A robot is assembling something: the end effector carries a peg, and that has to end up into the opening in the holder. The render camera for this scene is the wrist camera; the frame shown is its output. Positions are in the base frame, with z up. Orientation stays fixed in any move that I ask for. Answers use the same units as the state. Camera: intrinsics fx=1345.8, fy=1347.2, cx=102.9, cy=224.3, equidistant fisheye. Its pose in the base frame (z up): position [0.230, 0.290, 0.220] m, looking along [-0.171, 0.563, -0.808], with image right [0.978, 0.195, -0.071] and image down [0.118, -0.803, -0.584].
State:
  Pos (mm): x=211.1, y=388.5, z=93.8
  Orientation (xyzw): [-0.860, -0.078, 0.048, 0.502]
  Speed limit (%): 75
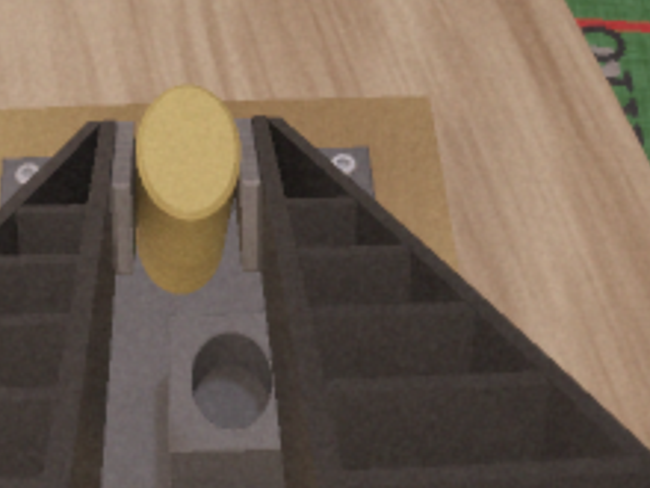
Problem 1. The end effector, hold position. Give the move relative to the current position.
x=0.0, y=0.0, z=0.0
